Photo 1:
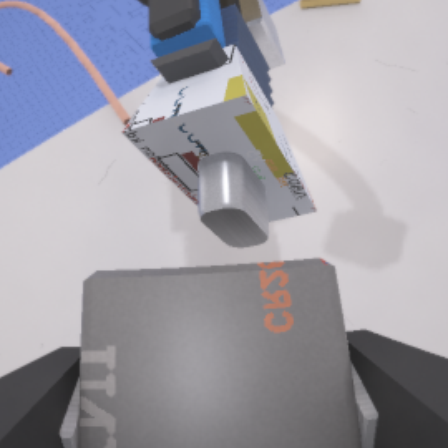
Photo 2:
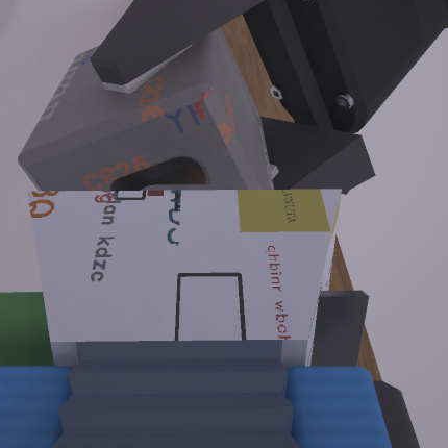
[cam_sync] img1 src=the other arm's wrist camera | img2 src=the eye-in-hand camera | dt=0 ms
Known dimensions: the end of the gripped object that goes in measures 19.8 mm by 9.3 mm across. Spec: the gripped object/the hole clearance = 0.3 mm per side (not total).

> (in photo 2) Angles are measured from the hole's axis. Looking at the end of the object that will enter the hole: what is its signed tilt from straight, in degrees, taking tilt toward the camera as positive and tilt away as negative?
-2°
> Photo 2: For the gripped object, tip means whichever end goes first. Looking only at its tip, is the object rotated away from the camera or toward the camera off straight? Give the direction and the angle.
Away from the camera, 2°
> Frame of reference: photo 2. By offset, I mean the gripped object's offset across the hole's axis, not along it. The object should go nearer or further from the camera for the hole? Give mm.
Further, 6 mm.
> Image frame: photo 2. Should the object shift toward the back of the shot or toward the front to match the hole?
Toward the back
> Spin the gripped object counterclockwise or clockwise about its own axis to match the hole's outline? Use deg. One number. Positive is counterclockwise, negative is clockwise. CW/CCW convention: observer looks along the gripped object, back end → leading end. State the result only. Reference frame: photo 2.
23
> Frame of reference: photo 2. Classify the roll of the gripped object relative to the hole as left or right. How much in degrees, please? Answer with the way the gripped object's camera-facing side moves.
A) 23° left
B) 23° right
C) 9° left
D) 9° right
B
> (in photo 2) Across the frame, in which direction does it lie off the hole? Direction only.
right
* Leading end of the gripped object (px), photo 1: [235, 229]
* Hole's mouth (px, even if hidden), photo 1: [229, 296]
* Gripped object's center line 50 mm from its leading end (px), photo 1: [226, 43]
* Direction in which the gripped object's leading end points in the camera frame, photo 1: [0.03, 0.83, -0.55]
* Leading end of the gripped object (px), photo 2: [188, 205]
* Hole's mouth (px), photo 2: [156, 189]
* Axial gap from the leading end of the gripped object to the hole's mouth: 11 mm
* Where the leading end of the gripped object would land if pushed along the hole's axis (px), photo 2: [189, 169]
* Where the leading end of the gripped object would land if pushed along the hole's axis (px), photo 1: [240, 281]
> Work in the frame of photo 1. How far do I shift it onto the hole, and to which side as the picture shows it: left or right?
2 mm to the left
